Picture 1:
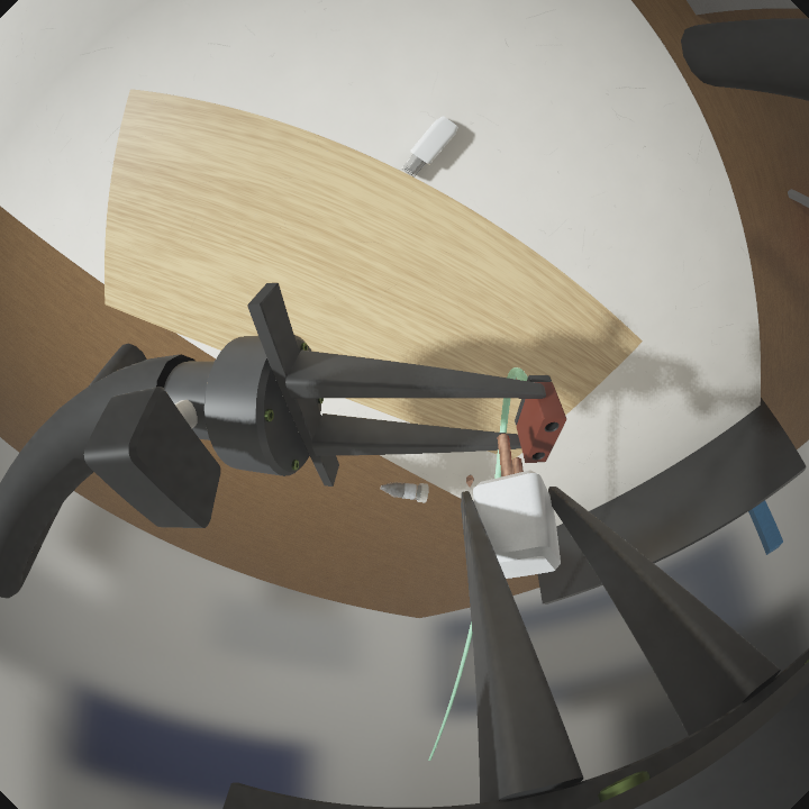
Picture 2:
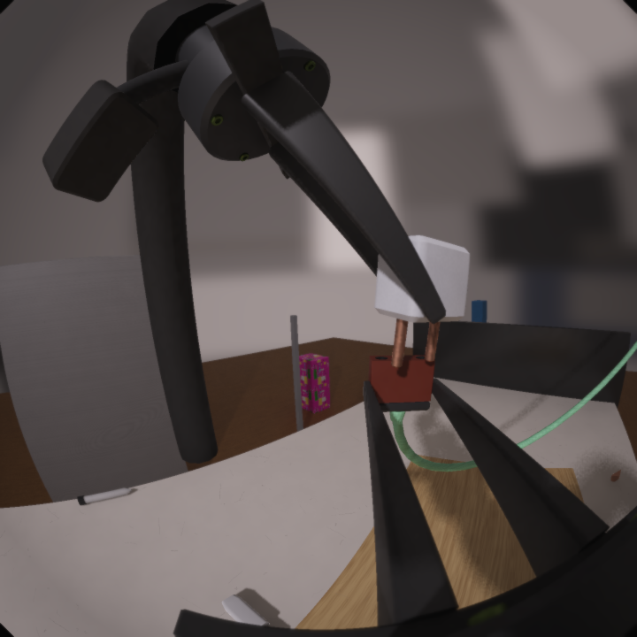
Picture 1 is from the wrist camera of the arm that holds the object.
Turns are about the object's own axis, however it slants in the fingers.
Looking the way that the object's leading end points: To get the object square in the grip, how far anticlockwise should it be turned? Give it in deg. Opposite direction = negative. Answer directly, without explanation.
-29.8
